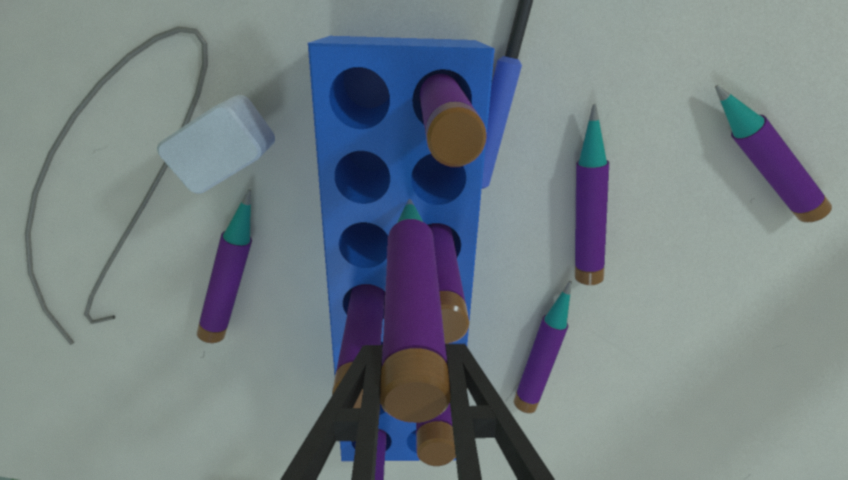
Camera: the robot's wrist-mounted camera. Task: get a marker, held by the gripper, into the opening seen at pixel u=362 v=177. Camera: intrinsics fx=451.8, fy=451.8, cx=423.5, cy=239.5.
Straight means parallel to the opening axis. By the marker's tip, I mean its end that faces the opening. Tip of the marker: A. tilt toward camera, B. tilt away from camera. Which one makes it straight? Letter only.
B
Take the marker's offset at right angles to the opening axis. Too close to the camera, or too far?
Too far.
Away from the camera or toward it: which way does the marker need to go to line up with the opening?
toward
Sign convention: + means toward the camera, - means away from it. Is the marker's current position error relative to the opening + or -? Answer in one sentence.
The error is -.
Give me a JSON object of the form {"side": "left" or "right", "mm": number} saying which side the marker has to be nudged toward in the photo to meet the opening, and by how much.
{"side": "left", "mm": 19}
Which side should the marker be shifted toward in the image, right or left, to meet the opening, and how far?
Left, 19 mm
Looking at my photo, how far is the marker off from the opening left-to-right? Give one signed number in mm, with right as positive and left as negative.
+19 mm
